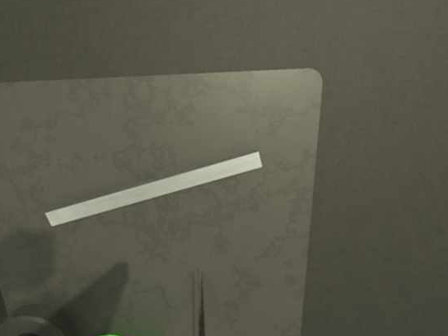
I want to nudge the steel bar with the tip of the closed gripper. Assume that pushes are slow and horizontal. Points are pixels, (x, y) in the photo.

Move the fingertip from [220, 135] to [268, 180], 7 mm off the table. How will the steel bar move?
It slides, and turns clockwise by about 15° (seen from above).
